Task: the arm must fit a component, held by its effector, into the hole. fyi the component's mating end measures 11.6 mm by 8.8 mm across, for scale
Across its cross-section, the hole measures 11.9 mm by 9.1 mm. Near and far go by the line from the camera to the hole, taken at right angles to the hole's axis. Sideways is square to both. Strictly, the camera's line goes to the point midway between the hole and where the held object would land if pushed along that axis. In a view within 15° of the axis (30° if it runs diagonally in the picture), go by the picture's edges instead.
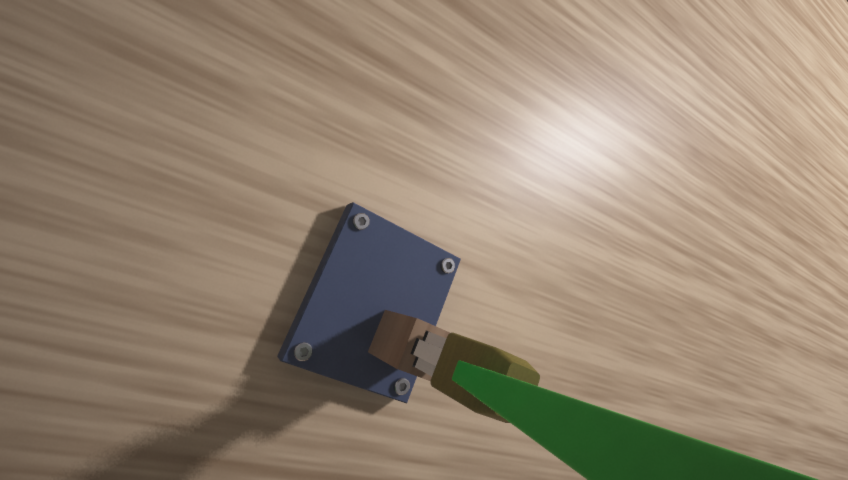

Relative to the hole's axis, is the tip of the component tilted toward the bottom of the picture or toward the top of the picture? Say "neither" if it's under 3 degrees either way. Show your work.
Tip at (429, 352)
10 mm back along its center line: (446, 360)
If it were straight, that would be at (445, 358)
The difference has a component of 0.8 px toward the bottom of the picture
At about 3.48 px/mm, that's 0.8 / 3.48 = 0.2 mm
Its rear end leans asin(0.2 / 10) = 1° that way, so its tip points toward the top of the picture
Answer: neither
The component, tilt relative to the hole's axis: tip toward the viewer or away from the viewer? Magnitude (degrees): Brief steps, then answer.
If it were straight, the component would be seen about 30° from end-on
It's seen about 33° from end-on
Its rear end leans 33 - 30 = 3° away from the viewer, so its tip points toward the viewer
Answer: Toward, 3 degrees
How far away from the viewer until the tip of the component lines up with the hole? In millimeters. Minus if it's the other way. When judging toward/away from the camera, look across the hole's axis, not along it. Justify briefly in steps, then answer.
Tip at (429, 352), hole at (427, 351)
Gap along the axis ≈ 1.5 mm
Pushed straight in, it lands at (427, 351)
Its miss has a component of 0.4 px toward the viewer
Scale that way ≈ 2.74 px/mm
Offset = 0.4 / 2.74 = 0.1 mm
Answer: 0.1
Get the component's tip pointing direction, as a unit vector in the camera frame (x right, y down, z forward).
[-0.48, 0.00, 0.88]
